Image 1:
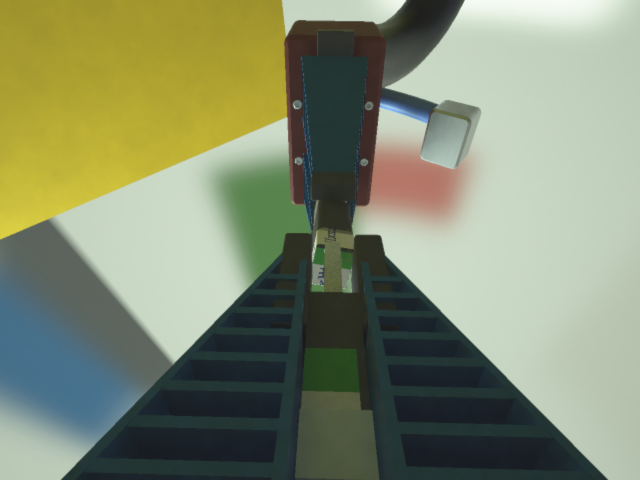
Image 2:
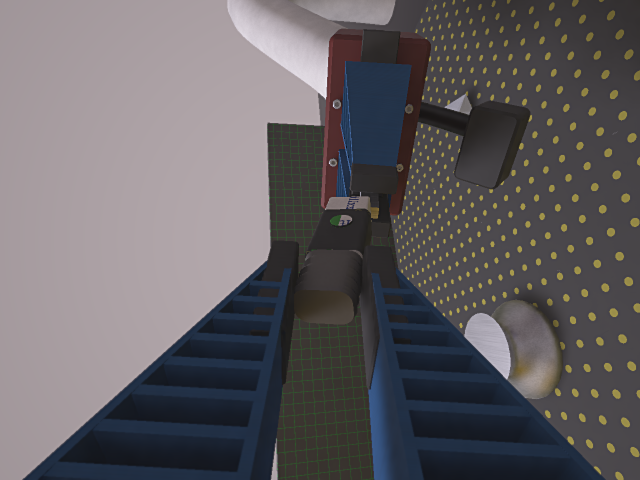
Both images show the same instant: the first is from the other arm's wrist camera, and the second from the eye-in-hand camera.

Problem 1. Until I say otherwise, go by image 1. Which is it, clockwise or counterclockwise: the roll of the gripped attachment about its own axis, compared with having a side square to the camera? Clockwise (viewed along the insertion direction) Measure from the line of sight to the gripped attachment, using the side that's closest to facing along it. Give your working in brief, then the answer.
Across its leading end, its midline runs from (312, 264) to (351, 270)
Square to the camera, that would run from (312, 268) to (351, 266)
So it's rolled about 13° counterclockwise
So: counterclockwise
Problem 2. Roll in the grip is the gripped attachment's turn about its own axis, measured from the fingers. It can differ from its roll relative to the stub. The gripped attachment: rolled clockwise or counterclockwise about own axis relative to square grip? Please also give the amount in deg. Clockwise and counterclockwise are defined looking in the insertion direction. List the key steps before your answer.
Across its leading end, its midline runs from (312, 264) to (351, 270)
Square in the fingers, that would run from (312, 267) to (351, 267)
So it's rolled about 10° counterclockwise
So: counterclockwise, 10°
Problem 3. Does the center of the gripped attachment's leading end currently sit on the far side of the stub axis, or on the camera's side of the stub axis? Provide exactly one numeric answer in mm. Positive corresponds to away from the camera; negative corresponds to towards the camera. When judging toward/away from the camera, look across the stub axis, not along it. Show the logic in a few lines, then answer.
Image 1: leading end at (332, 267), stub at (332, 251)
Image 2: leading end at (350, 211), stub at (368, 212)
Let g be the gap along the axis, d the offset away from image 1's camera, and s the offset to the right in image 1
s ≈ -0.1 mm
In image 1 it looks -5.0 mm out along the axis: 0.58 g - 0.82 d = -5.0
In image 2 it looks -6.6 mm across the axis (right is positive): -0.99 d + 0.16 s = -6.6
Solving: g = 0.8 mm, d = 6.7 mm
So: 6.7
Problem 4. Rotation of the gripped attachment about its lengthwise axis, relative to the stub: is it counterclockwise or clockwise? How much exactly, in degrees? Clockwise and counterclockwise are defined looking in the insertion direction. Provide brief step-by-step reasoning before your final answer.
Across its leading end, its midline runs from (312, 264) to (351, 270)
Matched to the stub, that would run from (312, 267) to (351, 267)
So it's rolled about 9° counterclockwise
So: counterclockwise, 9°
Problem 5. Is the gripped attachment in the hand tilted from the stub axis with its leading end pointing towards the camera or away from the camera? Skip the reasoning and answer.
towards
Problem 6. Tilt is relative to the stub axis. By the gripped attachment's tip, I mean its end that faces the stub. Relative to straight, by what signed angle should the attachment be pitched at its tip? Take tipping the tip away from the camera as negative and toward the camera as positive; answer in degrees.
-6°
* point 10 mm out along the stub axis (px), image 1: (332, 233)
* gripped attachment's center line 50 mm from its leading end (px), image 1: (330, 205)
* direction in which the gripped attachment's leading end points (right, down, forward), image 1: [-0.01, 0.47, -0.88]
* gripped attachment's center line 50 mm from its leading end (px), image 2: (324, 301)
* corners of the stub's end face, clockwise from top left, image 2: (360, 206), (379, 207), (377, 218), (359, 217)
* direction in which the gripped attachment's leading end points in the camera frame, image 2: [0.20, -0.52, 0.83]
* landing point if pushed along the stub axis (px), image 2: (350, 210)
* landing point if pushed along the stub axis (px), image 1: (332, 269)
